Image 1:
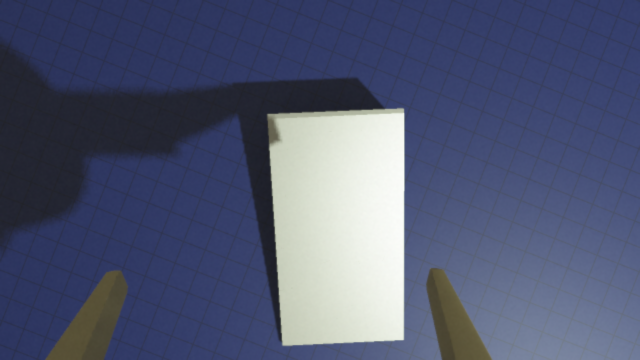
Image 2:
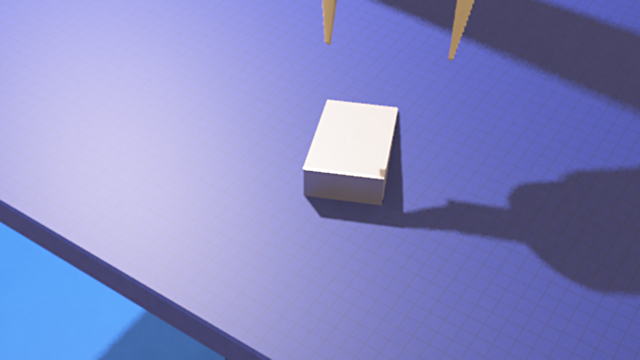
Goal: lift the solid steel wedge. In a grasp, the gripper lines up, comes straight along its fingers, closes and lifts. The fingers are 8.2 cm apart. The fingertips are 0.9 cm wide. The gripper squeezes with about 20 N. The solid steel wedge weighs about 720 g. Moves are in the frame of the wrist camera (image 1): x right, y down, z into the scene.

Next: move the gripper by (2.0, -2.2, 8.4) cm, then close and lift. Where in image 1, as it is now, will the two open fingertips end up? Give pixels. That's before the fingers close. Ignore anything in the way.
(248, 189) and (428, 188)

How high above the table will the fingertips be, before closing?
1.1 cm

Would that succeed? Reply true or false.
true

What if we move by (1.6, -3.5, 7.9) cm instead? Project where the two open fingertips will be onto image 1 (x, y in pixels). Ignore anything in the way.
(235, 161) and (421, 160)

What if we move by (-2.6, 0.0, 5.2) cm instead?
(114, 249) and (328, 247)

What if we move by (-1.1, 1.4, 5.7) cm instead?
(159, 282) and (367, 280)

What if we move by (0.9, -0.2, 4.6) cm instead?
(201, 246) and (422, 244)

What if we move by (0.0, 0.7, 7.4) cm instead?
(197, 257) and (387, 255)

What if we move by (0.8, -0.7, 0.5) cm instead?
(160, 249) and (452, 246)
